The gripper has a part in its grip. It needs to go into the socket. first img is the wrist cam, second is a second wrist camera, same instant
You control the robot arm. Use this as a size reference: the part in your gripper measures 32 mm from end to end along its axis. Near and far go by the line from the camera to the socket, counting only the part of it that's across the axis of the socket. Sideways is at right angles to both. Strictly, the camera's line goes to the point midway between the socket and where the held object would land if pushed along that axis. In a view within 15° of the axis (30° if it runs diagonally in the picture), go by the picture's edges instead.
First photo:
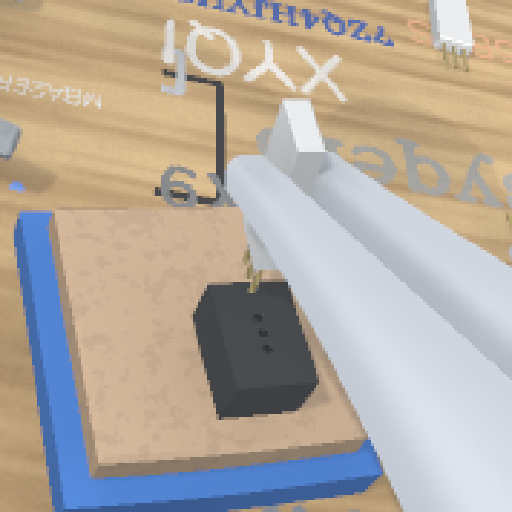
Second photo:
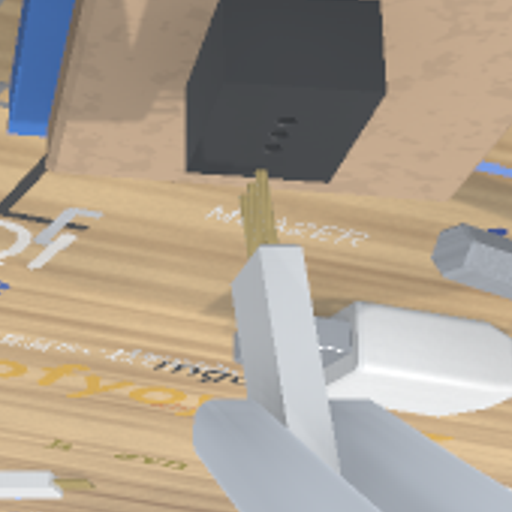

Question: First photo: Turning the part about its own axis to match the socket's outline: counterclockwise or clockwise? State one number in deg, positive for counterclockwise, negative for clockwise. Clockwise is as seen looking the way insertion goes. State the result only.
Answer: 4

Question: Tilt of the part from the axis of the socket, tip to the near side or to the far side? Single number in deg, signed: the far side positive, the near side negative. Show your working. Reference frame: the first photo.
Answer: Tip at (248, 276)
30 mm back along its center line: (300, 135)
If it were straight, that would be at (325, 130)
The difference has a component of 13.9 px to the near side
At about 5.36 px/mm, that's 13.9 / 5.36 = 2.6 mm
Its back end leans asin(2.6 / 30) = 5° that way, so its tip points to the far side
=> 5

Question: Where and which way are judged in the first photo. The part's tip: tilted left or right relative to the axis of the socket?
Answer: right

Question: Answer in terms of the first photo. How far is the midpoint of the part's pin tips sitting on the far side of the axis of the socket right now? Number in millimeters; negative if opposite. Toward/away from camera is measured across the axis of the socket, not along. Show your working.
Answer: The first photo: tip at (248, 276), socket at (263, 332)
The second photo: tip at (252, 184), socket at (279, 135)
Let g be the gap along the axis, d the offset away from the first photo's camera, and s the offset to the right in the first photo
s ≈ -5.9 mm
In the first photo it looks 5.7 mm out along the axis: 0.63 g + 0.77 d + 0.02 s = 5.7
In the second photo it looks 4.2 mm out along the axis: 0.9 g + 0.26 d - 0.35 s = 4.2
Solving: g = 0.2 mm, d = 7.4 mm
=> 7.4

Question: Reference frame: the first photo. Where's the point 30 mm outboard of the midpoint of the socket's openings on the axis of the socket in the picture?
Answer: (347, 191)

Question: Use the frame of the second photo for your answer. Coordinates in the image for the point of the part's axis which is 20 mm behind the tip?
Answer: (287, 408)

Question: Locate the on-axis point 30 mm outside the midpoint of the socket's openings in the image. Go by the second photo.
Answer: (291, 502)

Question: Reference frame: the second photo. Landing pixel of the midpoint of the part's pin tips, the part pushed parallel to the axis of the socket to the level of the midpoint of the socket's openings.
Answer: (252, 181)

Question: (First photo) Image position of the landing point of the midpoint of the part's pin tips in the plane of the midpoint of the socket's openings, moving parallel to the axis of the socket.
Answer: (248, 277)
